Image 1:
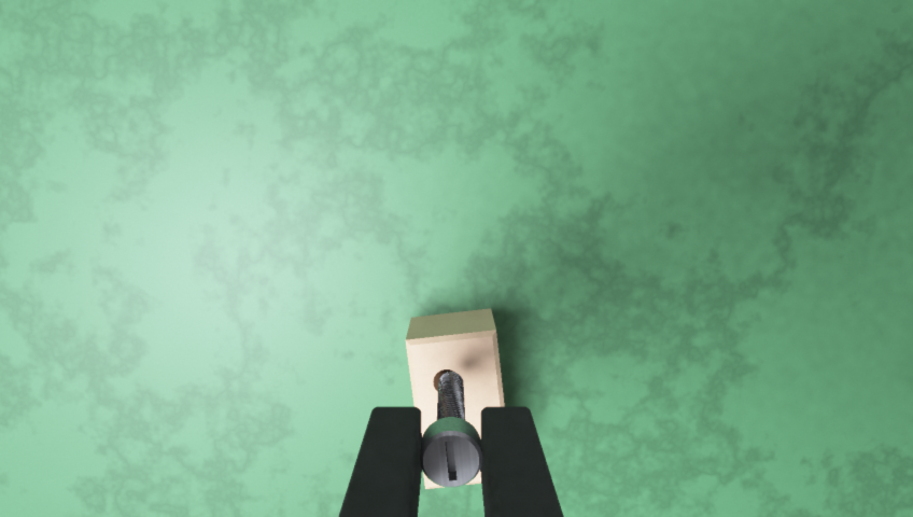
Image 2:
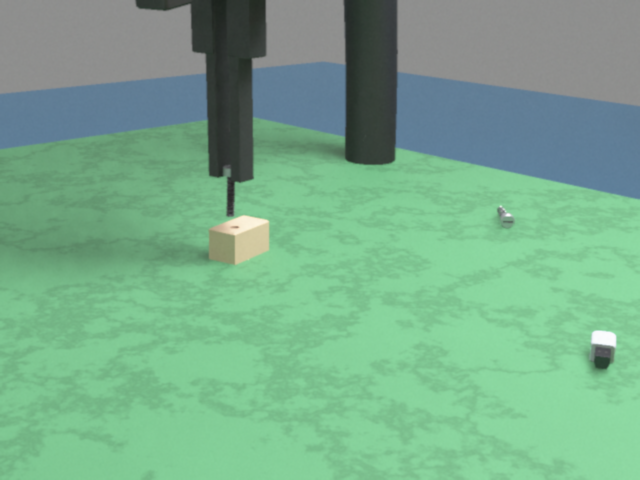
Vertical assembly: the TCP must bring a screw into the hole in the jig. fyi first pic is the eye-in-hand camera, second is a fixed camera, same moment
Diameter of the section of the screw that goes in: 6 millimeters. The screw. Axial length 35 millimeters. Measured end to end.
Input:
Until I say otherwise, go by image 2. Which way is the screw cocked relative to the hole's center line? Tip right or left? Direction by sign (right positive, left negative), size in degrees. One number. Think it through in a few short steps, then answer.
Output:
Tip at (230, 216)
20 mm back along its center line: (230, 187)
If it were straight, that would be at (229, 187)
The difference has a component of 0.9 px right
At about 1.47 px/mm, that's 0.9 / 1.47 = 0.6 mm
Its back end leans asin(0.6 / 20) = 2° that way, so its tip points left
Answer: -2
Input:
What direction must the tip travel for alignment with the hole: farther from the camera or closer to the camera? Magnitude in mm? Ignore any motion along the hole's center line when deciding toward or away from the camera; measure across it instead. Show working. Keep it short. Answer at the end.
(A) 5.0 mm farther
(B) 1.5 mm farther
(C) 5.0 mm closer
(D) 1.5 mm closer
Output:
Image 2: tip at (230, 216), hole at (234, 227)
Image 1: tip at (451, 383), hole at (446, 382)
Let g be the gap along the axis, d the offset away from image 2's camera, and s the offset to the right in image 2
s ≈ -3.0 mm
In image 2 it looks 7.8 mm out along the axis: 0.96 g + 0.29 d = 7.8
In image 1 it looks 1.0 mm across the axis (right is positive): 0.71 d - 0.7 s = 1.0
Solving: g = 8.6 mm, d = -1.5 mm
Answer: B
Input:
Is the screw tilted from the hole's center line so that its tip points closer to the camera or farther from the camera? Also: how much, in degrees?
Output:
Closer, 2°
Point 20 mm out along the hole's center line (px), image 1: (445, 415)
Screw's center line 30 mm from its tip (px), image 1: (451, 448)
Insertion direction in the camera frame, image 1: [0.00, -0.17, 0.99]
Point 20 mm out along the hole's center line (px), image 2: (234, 199)
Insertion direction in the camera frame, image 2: [-0.02, 0.95, 0.30]
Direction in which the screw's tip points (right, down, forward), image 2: [-0.04, 0.96, 0.26]
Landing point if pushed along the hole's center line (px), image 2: (230, 227)
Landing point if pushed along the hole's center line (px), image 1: (451, 370)
